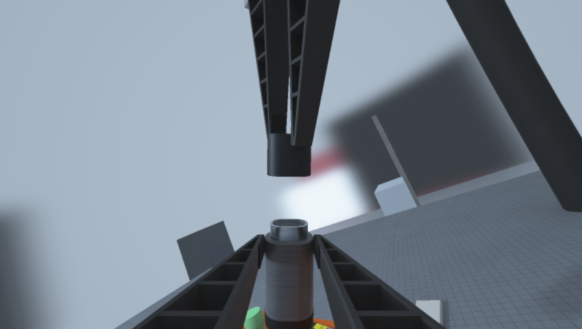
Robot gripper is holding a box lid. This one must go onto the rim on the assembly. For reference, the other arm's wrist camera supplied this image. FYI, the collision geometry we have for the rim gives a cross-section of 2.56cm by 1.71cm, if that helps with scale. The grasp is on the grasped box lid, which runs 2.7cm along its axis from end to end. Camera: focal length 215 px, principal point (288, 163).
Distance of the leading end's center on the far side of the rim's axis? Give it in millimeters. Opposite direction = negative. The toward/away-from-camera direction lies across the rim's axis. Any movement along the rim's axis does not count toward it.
0.2
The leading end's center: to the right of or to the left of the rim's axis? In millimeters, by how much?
0.1 mm left
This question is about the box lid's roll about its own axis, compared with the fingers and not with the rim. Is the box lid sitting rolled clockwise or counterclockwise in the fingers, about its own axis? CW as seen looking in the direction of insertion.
Clockwise
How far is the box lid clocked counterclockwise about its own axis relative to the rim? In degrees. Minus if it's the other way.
0
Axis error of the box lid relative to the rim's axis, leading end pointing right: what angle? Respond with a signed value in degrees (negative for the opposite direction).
-1
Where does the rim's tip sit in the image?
(289, 222)
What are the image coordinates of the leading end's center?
(288, 175)
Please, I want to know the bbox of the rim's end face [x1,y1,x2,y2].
[270, 218, 308, 227]
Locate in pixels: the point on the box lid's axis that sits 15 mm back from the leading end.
(289, 152)
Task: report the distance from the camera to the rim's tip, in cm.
15.2 cm
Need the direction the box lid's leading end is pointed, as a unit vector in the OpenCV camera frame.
[-0.01, 1.00, 0.06]
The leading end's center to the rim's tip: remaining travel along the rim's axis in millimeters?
32.5 mm
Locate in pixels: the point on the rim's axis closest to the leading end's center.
(289, 175)
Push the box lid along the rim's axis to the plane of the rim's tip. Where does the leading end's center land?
(288, 222)
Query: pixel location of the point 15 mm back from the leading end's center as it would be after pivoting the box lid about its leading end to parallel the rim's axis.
(288, 152)
